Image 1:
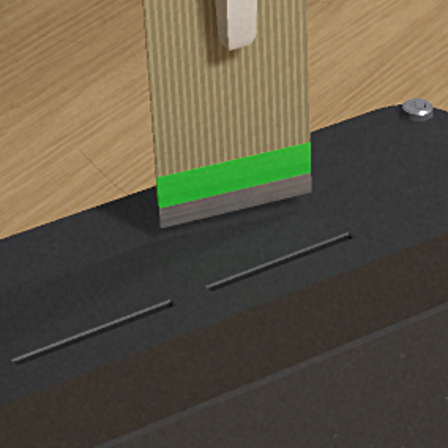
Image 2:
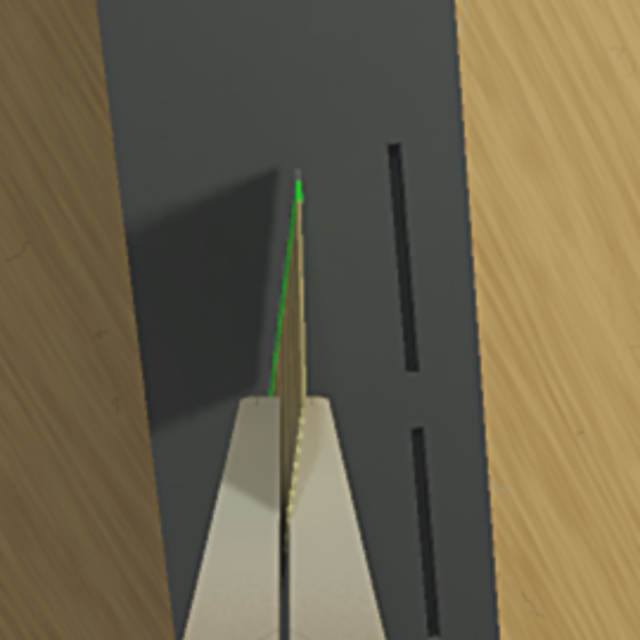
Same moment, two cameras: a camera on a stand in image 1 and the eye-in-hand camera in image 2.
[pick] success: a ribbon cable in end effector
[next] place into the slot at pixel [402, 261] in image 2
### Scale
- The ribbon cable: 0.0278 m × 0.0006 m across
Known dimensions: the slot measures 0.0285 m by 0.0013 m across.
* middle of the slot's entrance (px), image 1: (281, 261)
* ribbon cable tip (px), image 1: (236, 209)
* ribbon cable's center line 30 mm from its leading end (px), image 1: (228, 53)
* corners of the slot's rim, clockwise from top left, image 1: (207, 286), (348, 233), (353, 236), (212, 290)
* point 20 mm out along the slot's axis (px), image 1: (282, 159)
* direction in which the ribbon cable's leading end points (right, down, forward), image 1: [0.04, 0.83, 0.55]
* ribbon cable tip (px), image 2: (283, 281)
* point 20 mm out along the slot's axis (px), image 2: (422, 332)
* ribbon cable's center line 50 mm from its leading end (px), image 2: (283, 521)
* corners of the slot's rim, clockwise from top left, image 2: (387, 146), (399, 145), (417, 372), (406, 373)
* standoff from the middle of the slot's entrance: 2.7 mm
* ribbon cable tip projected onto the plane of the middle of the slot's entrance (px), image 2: (283, 273)
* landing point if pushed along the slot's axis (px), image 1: (236, 222)

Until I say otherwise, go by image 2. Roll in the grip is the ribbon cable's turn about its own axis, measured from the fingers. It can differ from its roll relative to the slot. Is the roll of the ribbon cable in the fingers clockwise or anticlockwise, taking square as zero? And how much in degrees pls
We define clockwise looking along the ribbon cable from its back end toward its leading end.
clockwise, 7 degrees

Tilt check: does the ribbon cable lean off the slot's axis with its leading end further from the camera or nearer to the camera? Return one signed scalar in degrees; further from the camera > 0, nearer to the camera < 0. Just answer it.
-1

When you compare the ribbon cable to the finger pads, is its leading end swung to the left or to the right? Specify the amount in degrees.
0 degrees

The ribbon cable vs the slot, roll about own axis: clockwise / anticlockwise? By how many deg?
clockwise, 12 degrees

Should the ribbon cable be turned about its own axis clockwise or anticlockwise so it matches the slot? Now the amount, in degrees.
anticlockwise, 12 degrees

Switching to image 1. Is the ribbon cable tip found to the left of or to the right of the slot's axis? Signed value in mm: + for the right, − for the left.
-7.7
